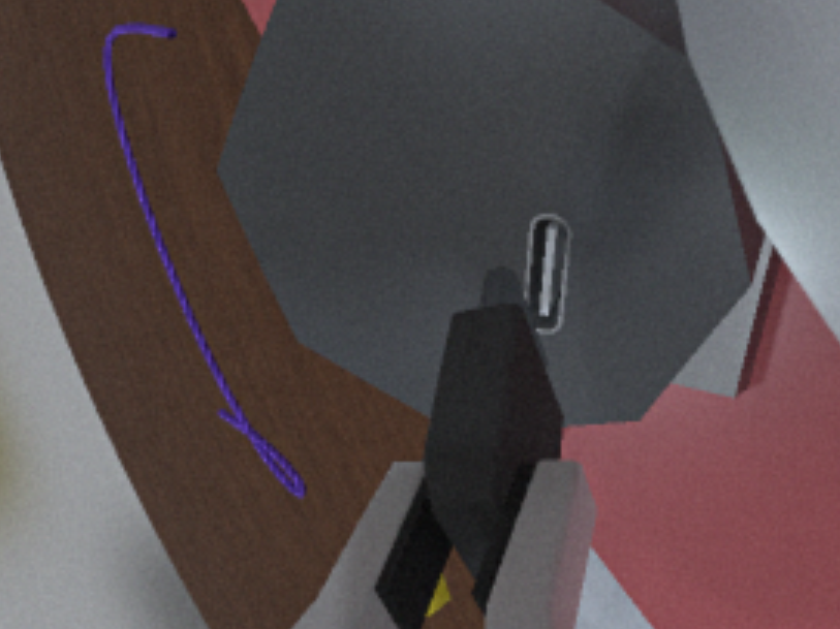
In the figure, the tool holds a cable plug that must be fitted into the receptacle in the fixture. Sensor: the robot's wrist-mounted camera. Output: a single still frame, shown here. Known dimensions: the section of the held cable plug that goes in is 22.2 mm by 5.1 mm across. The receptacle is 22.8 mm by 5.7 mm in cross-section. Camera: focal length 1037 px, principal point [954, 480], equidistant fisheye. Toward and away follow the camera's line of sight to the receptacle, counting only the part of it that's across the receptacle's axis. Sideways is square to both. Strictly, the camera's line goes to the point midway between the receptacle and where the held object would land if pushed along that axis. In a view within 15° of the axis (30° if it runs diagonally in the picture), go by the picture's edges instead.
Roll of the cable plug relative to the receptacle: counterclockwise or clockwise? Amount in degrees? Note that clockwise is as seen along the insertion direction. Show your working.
Across its tip, its midline runs from [502, 323] to [532, 318]
Matched to the receptacle, that would run from [501, 319] to [533, 322]
So it's rolled about 18° counterclockwise
So: counterclockwise, 18°
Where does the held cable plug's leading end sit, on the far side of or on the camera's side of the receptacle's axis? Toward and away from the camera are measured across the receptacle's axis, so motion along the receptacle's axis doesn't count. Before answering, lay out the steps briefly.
Tip at [517, 320], receptacle at [546, 275]
Gap along the axis ≈ 15.7 mm
Pushed straight in, it lands at [547, 264]
Its miss has a component of 10.3 px towards the camera
Scale that way ≈ 4.79 px/mm
Offset = 10.3 / 4.79 = 2.2 mm
So: camera's side
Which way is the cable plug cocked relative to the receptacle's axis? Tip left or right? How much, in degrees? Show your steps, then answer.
Tip at [517, 320]
30 mm back along its center line: [495, 473]
If it were straight, that would be at [450, 454]
The difference has a component of 48.0 px right
At about 7.33 px/mm, that's 48.0 / 7.33 = 6.5 mm
Its rear end leans asin(6.5 / 30) = 13° that way, so its tip points left
So: left, 13°
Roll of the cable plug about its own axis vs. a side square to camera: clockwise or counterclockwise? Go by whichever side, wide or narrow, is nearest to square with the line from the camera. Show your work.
Across its tip, its midline runs from [502, 323] to [532, 318]
Square to the camera, that would run from [501, 318] to [533, 323]
So it's rolled about 23° counterclockwise
So: counterclockwise
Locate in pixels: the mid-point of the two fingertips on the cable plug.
[492, 488]
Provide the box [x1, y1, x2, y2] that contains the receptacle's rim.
[527, 217, 566, 329]
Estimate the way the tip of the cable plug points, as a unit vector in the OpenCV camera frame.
[-0.18, -0.78, 0.60]
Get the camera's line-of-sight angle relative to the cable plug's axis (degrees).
43°
